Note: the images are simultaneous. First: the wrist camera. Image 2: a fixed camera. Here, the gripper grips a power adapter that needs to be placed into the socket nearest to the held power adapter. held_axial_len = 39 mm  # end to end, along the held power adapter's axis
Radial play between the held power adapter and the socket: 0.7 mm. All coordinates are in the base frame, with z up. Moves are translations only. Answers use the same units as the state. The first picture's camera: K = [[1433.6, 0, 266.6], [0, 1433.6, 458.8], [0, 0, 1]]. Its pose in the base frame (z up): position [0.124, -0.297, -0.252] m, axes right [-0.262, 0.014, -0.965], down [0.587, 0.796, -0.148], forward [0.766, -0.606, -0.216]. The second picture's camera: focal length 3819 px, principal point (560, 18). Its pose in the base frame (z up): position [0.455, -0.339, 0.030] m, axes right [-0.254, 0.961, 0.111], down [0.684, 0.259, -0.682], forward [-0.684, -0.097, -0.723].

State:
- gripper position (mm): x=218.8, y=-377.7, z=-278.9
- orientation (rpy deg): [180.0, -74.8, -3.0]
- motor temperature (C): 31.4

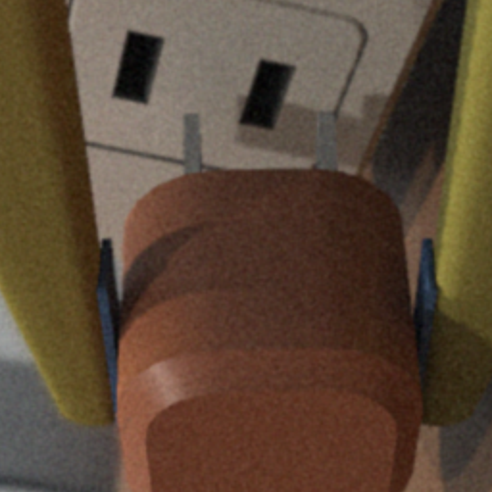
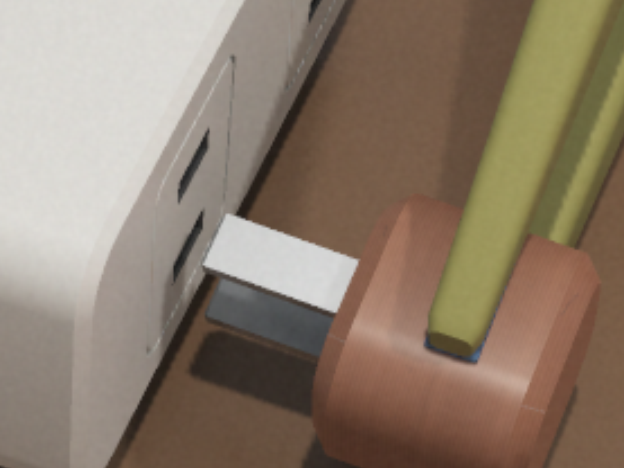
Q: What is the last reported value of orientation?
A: [180.0, -74.8, -3.0]
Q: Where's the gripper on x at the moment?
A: 218.8 mm
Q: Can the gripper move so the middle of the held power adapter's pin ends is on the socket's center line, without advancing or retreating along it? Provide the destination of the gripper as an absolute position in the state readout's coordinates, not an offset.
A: x=216.9, y=-377.6, z=-272.9
